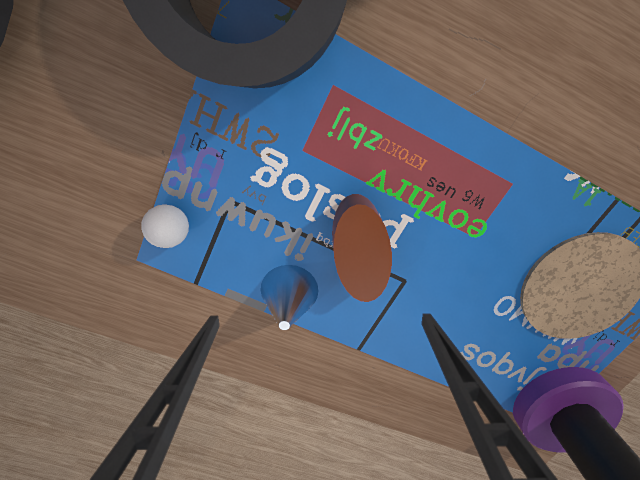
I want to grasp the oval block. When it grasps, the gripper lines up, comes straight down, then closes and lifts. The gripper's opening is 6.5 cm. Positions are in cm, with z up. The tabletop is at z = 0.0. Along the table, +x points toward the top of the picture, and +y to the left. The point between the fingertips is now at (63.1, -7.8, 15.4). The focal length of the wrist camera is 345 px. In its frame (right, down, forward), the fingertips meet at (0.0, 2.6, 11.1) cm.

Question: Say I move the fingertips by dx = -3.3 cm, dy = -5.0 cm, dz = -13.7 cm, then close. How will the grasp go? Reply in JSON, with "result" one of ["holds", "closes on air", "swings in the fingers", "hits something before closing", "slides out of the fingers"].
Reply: {"result": "hits something before closing"}

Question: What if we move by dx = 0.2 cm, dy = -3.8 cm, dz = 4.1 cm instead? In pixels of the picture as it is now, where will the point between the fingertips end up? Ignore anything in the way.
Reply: (502, 428)

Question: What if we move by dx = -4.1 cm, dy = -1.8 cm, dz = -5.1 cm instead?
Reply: (355, 325)

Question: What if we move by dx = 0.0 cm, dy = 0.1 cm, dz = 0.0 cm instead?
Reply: (318, 319)

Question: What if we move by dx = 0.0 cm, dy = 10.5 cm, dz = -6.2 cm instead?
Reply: (103, 244)
